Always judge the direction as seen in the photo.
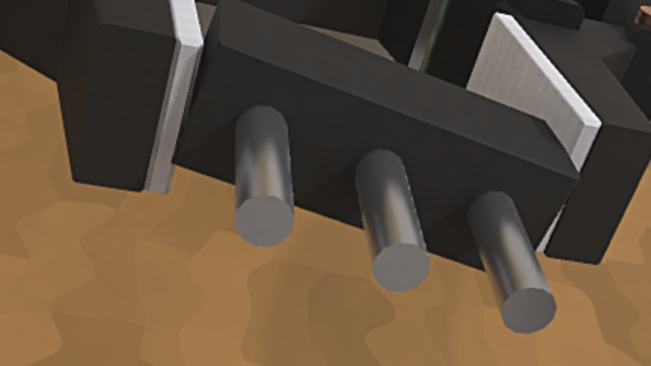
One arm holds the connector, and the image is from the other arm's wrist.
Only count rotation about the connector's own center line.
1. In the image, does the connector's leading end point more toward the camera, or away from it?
Toward

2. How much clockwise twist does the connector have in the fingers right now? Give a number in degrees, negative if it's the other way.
7
